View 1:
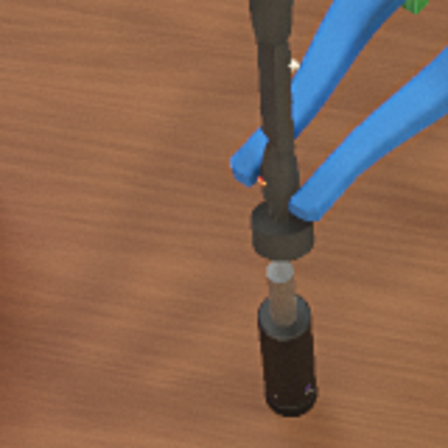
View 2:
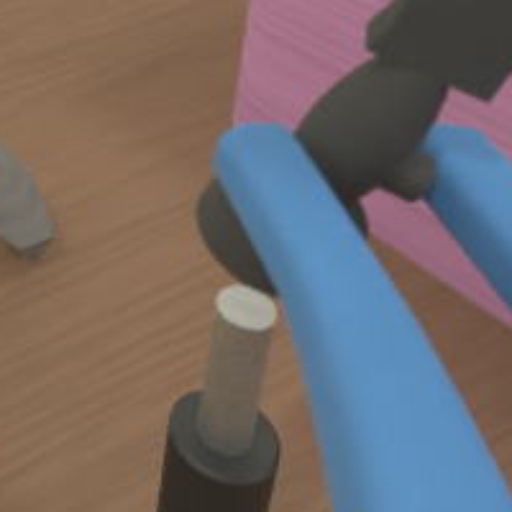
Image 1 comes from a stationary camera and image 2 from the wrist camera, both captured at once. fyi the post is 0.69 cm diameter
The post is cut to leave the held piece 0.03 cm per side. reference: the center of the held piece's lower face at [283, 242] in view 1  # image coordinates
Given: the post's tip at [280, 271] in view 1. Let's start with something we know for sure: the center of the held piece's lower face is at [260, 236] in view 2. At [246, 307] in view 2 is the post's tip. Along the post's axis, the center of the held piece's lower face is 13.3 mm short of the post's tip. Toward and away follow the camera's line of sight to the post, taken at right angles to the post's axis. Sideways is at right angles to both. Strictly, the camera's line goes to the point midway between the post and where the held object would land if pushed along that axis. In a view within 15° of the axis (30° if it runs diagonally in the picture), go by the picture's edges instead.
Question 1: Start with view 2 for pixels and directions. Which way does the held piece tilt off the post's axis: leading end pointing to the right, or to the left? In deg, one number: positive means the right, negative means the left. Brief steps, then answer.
Leading end at [260, 236]
30 mm back along its center line: [412, 76]
If it were straight, that would be at [300, 14]
The difference has a component of 119.1 px to the right
At about 11.85 px/mm, that's 119.1 / 11.85 = 10.1 mm
Its top leans asin(10.1 / 30) = 20° that way, so its leading end points to the left
Final answer: -20
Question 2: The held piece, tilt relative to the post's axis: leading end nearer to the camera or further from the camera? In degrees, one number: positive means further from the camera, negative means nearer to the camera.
9
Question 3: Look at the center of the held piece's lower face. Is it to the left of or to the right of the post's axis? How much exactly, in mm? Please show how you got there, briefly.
Leading end at [260, 236], post at [246, 307]
Gap along the axis ≈ 13.3 mm
Pushed straight on, it lands at [246, 316]
Its miss has a component of 1.9 px to the right
Scale that way ≈ 9.13 px/mm
Offset = 1.9 / 9.13 = 0.2 mm
Final answer: right, 0.2 mm
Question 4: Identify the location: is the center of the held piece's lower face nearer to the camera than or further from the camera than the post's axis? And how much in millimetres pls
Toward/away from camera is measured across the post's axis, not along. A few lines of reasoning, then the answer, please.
View 2: leading end at [260, 236], post at [246, 307]
View 1: leading end at [283, 242], post at [280, 271]
Let g be the gap along the axis, d the offset away from view 2's camera, and s the offset to the right in view 2
s ≈ 0.2 mm
In view 2 it looks 8.2 mm out along the axis: 0.7 g + 0.71 d = 8.2
In view 1 it looks 1.4 mm across the axis (right is positive): -0.94 d - 0.34 s = 1.4
Solving: g = 13.3 mm, d = -1.6 mm
Final answer: nearer, 1.6 mm
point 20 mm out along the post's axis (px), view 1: [276, 232]
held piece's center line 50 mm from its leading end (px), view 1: [275, 79]
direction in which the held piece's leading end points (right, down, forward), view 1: [0.05, 0.80, 0.60]
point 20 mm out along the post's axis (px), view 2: [268, 182]
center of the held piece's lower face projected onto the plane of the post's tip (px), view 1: [285, 268]
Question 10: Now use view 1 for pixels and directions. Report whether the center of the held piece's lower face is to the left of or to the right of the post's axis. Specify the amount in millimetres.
right, 1.4 mm
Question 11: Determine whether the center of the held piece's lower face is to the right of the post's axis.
yes
